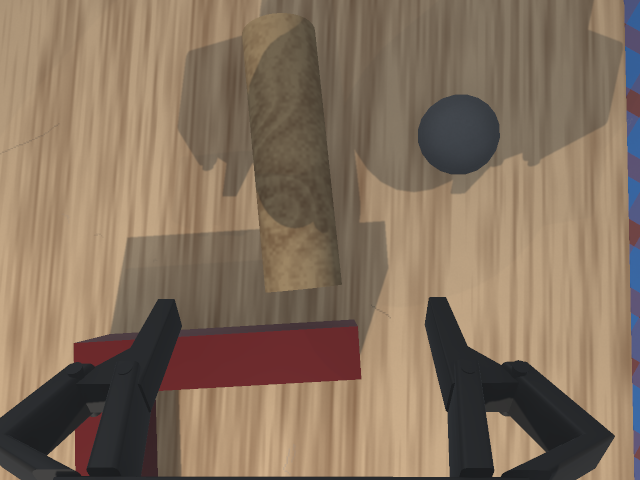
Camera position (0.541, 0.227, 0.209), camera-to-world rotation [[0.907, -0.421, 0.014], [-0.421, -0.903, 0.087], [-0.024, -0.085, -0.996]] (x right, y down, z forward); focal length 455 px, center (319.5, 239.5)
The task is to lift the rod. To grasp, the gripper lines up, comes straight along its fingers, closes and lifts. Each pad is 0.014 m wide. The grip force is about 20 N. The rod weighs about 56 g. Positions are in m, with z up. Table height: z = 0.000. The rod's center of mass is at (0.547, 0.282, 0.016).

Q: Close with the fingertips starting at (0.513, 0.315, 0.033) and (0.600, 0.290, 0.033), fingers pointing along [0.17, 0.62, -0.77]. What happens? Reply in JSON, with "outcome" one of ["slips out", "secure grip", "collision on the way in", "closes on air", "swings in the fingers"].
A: {"outcome": "slips out"}
